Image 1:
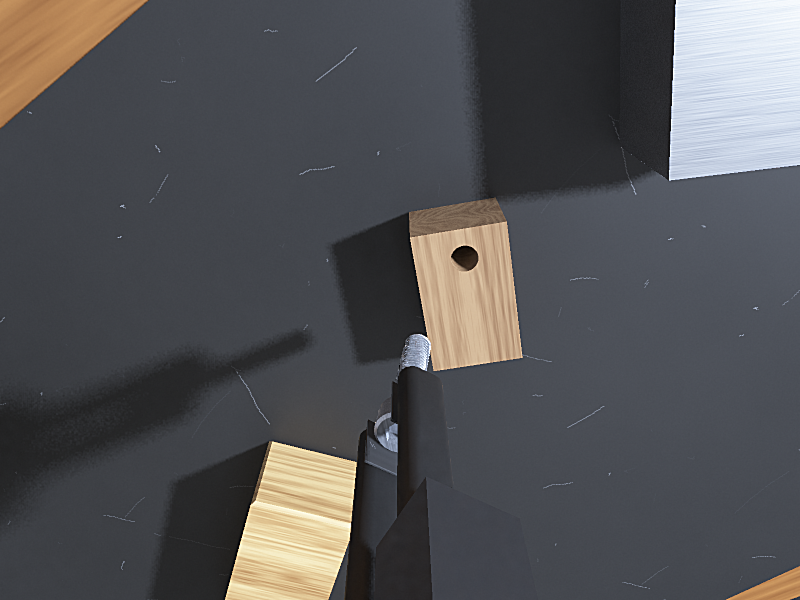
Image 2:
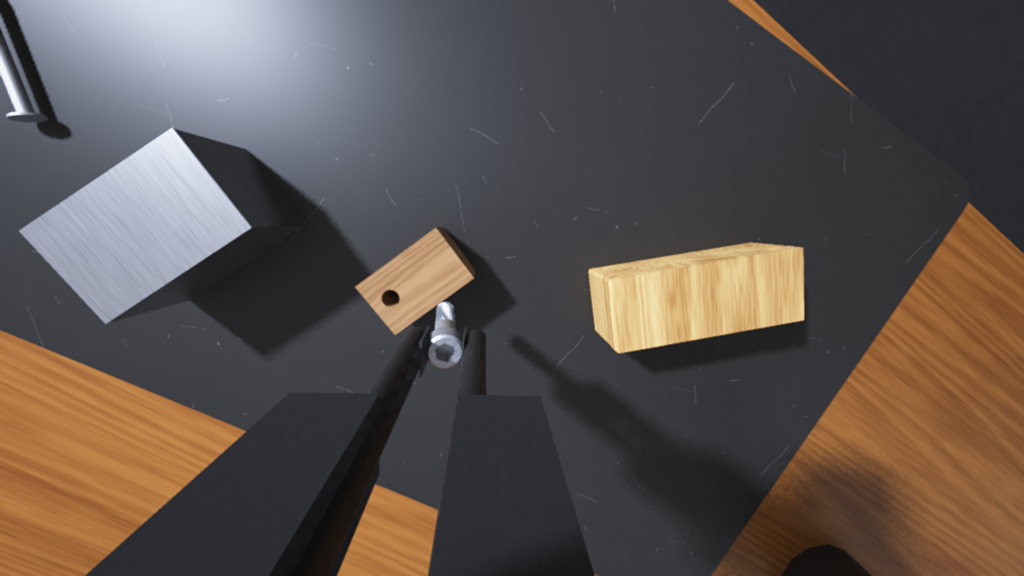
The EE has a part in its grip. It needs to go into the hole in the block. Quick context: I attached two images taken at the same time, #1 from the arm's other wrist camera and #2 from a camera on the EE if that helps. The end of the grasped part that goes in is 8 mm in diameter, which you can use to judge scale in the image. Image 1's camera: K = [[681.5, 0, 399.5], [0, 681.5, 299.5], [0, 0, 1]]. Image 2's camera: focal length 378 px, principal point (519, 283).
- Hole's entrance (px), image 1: (464, 258)
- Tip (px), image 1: (417, 344)
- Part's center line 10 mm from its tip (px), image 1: (414, 362)
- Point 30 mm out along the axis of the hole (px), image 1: (474, 299)
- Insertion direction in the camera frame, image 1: [0.00, -0.41, 0.91]
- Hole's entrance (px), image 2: (390, 298)
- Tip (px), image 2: (445, 310)
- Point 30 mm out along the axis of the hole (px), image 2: (371, 314)
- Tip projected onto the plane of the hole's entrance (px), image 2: (448, 303)
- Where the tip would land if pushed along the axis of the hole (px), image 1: (416, 326)
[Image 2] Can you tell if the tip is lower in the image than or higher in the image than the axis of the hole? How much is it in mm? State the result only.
3.0 mm lower
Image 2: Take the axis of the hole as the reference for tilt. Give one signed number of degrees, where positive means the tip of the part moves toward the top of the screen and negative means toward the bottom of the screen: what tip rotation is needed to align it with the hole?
-6
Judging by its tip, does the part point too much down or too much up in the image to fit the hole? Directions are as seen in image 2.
up
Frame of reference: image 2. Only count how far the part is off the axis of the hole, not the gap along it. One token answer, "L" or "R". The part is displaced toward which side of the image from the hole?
R
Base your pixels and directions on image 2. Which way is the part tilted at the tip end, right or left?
Left
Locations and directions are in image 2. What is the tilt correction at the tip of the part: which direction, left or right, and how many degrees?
Right, 6°
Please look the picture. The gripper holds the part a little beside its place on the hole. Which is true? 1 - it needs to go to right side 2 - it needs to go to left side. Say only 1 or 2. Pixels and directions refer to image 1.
1
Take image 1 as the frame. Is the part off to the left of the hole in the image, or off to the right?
It's off to the left.
